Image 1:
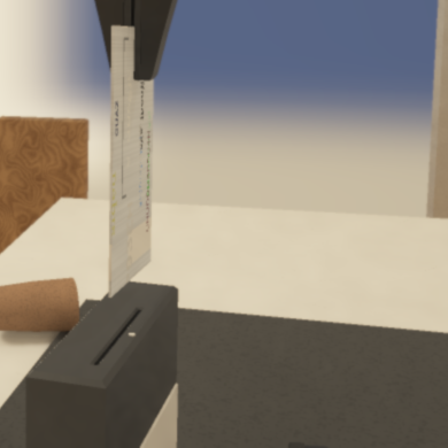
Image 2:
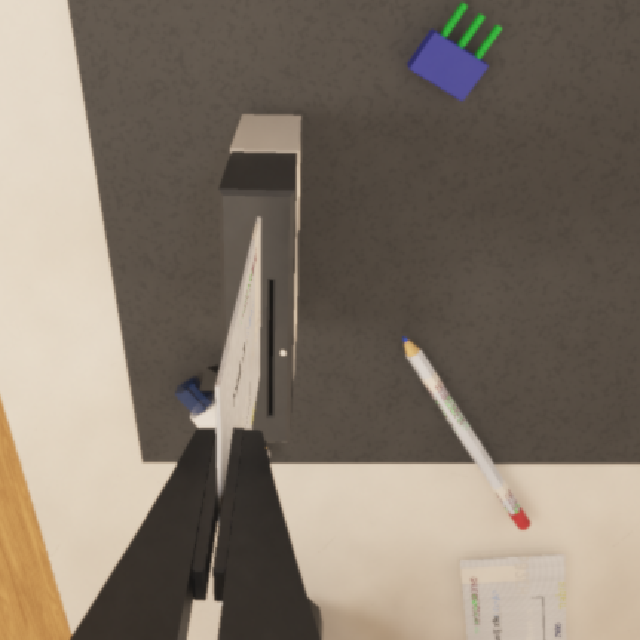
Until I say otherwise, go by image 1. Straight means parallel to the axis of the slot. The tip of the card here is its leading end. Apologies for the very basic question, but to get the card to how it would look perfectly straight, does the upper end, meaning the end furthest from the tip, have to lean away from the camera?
No
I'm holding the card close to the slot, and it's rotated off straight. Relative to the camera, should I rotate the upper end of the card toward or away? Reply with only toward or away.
toward
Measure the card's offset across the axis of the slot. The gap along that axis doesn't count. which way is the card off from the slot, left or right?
right
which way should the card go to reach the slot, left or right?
left
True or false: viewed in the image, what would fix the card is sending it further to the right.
False
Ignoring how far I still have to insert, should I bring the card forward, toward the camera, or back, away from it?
I should bring it forward.
